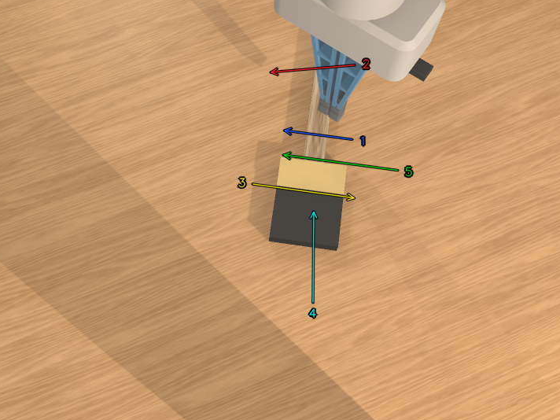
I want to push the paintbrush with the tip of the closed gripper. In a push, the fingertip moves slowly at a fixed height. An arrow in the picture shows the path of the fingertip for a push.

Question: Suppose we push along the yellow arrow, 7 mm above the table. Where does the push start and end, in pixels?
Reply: From (252, 184) to (353, 197)

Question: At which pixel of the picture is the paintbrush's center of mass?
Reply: (313, 161)

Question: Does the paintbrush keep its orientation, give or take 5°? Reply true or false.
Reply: false
